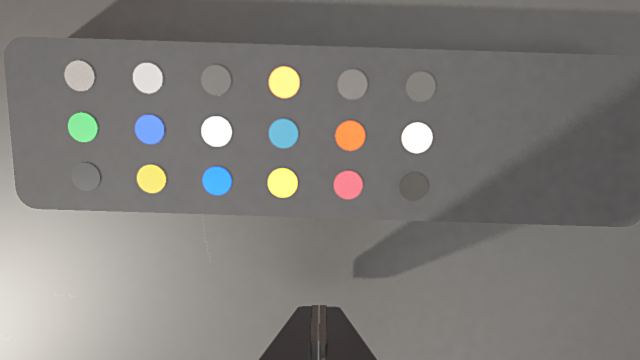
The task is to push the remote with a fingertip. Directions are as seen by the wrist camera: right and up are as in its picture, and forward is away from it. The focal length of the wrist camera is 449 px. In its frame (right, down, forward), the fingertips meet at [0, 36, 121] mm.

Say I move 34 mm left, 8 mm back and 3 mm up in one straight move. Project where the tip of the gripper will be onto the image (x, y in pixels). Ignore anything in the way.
[183, 311]

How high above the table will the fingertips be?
19 mm

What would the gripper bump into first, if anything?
Nothing
